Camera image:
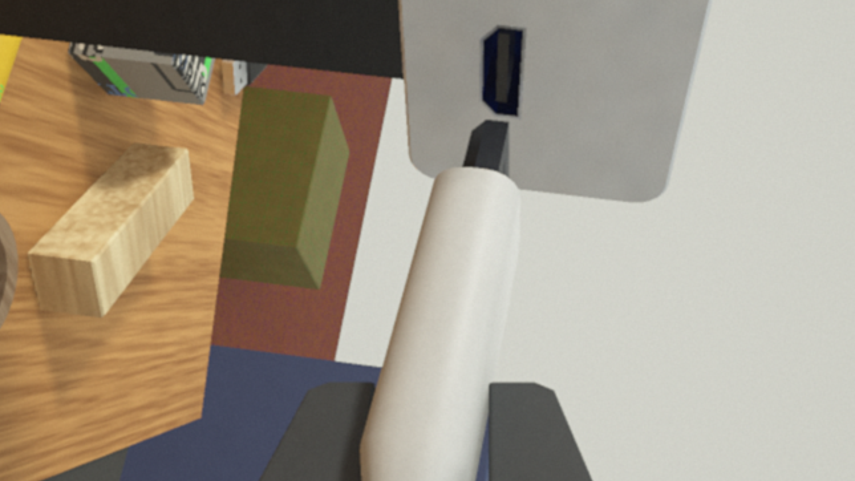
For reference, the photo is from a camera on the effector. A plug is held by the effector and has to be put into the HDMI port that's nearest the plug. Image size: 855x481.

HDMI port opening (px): (501, 73)
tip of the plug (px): (491, 160)
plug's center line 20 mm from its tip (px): (460, 291)
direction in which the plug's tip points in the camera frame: [0.16, -0.77, 0.62]
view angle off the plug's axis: 47°
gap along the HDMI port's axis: 12.8 mm
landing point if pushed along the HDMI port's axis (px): (504, 89)
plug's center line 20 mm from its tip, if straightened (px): (465, 292)
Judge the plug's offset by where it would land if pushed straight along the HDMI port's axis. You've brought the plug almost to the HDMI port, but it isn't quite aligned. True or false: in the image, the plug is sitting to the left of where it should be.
False
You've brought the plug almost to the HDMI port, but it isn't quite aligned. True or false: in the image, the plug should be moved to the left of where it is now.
True
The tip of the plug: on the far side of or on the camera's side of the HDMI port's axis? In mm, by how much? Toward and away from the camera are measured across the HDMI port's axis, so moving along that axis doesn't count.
2.7 mm to the far side
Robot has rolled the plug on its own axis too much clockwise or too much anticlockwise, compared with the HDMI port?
anticlockwise
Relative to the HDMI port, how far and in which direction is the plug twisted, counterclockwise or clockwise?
It's twisted 2° counterclockwise.
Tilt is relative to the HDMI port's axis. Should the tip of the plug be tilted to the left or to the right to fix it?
The tip should be tilted to the left.
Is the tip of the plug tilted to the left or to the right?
The tip is tilted to the right.
